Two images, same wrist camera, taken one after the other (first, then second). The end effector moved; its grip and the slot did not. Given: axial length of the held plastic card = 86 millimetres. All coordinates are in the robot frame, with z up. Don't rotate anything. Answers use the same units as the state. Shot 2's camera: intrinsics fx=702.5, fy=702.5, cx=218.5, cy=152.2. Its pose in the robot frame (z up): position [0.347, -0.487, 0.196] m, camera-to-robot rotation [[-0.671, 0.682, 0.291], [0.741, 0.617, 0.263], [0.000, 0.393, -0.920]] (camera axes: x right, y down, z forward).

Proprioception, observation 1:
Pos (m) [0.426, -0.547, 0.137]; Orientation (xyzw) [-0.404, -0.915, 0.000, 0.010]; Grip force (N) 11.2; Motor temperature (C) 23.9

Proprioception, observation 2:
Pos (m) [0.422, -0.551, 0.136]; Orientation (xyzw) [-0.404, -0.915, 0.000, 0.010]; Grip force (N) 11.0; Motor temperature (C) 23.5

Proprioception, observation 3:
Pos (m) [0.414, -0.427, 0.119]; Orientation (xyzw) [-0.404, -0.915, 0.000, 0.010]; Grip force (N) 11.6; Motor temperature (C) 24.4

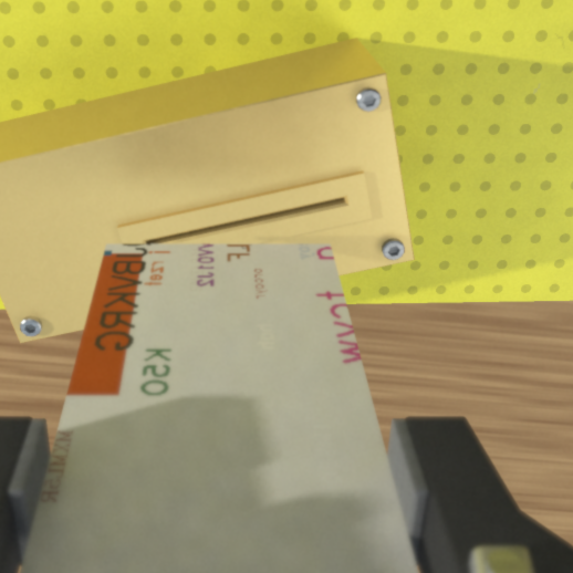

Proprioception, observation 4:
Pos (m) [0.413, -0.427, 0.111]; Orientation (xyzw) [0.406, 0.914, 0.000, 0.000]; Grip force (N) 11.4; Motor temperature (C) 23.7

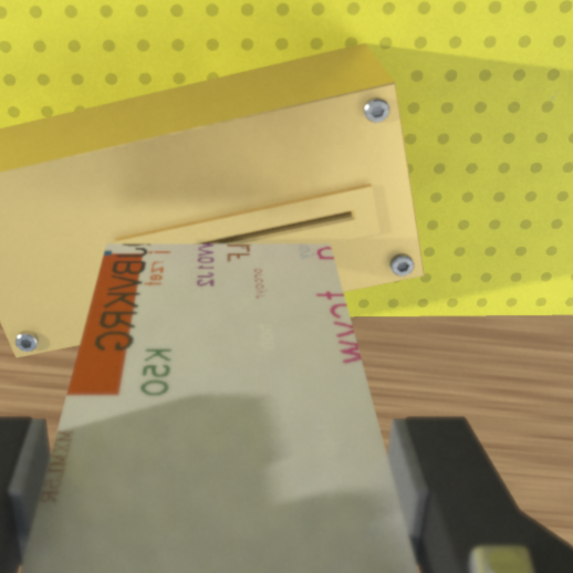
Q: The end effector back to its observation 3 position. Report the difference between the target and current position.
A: [0.001, 0.000, 0.008]
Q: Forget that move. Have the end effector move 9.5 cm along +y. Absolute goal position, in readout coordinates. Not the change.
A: [0.413, -0.332, 0.111]
